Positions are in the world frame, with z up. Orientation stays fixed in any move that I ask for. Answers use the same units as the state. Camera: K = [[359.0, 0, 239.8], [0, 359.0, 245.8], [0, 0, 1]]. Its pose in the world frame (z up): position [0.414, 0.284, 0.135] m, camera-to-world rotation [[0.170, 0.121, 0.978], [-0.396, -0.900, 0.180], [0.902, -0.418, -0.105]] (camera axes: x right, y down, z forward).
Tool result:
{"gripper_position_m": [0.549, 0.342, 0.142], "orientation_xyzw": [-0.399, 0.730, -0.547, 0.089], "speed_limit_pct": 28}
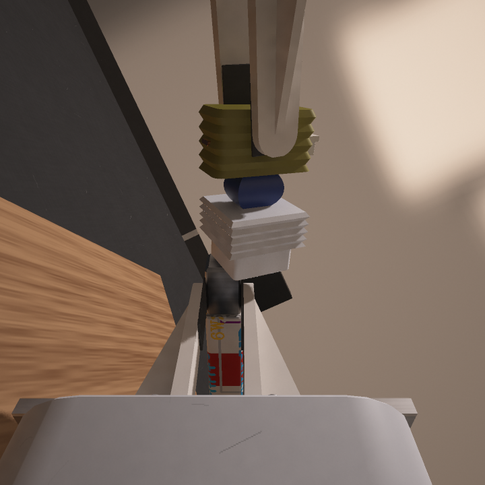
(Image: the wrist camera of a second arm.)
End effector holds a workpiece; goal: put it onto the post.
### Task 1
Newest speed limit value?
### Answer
28%
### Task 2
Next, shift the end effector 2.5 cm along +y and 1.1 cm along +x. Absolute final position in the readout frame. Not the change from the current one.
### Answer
[0.560, 0.367, 0.142]
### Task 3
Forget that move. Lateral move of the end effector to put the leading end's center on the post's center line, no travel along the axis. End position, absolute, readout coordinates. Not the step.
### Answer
[0.549, 0.348, 0.132]
